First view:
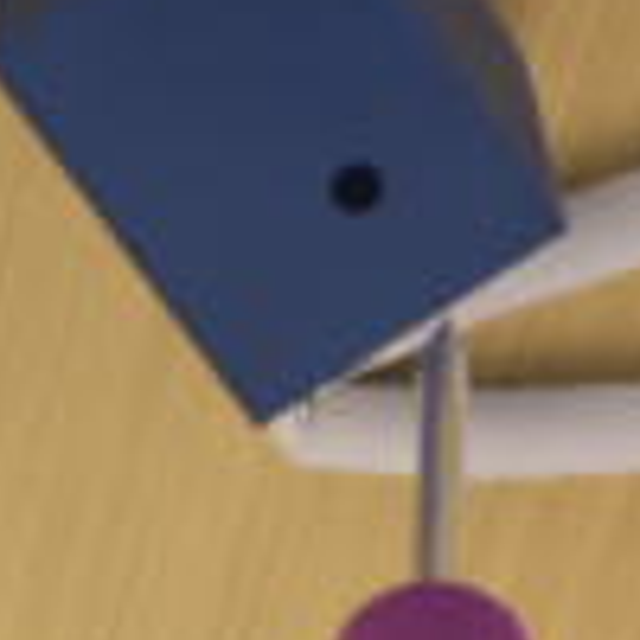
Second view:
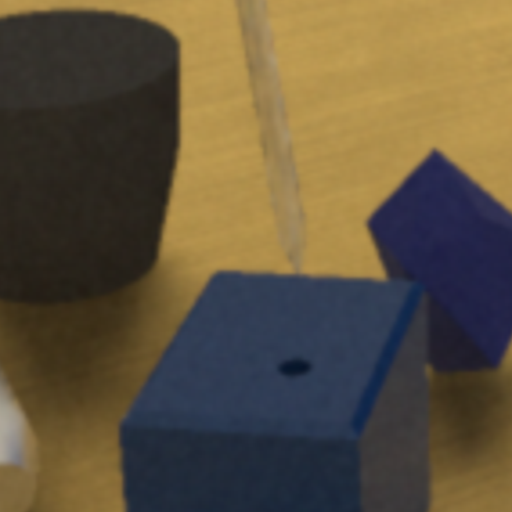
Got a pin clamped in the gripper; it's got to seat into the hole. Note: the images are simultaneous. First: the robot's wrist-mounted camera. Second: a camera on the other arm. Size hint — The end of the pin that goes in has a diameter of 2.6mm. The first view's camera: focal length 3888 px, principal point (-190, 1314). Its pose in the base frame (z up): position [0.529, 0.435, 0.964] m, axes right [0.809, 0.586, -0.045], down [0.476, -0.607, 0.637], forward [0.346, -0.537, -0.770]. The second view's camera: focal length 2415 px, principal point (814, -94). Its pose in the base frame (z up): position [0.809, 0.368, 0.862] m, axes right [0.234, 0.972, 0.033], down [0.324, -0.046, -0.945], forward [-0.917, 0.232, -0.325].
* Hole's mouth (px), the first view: (357, 188)
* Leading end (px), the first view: (446, 318)
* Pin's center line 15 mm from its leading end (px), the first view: (440, 460)
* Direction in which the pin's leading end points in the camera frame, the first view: [0.14, -0.69, 0.71]
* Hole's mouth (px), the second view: (294, 367)
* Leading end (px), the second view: (299, 274)
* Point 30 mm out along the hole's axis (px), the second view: (282, 74)
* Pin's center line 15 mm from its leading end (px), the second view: (273, 124)
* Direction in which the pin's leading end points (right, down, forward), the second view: [0.09, 0.94, 0.32]
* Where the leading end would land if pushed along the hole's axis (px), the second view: (304, 393)
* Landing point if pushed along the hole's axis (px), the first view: (429, 227)
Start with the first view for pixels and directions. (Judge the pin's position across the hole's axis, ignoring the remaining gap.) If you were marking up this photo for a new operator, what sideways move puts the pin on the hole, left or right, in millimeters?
Left, 3.7 mm
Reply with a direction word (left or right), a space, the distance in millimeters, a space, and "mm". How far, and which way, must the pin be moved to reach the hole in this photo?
left 3.7 mm
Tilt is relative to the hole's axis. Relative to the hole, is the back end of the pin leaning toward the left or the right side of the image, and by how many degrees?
Toward the left side, 6 degrees
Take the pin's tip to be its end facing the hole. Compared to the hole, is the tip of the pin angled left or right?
Right.
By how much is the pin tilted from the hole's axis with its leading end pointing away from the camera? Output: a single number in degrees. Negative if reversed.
-3
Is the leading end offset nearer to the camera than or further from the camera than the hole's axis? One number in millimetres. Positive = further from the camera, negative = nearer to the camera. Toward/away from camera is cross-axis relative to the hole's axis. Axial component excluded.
3.4
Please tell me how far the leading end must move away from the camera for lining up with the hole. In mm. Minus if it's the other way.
-3.4
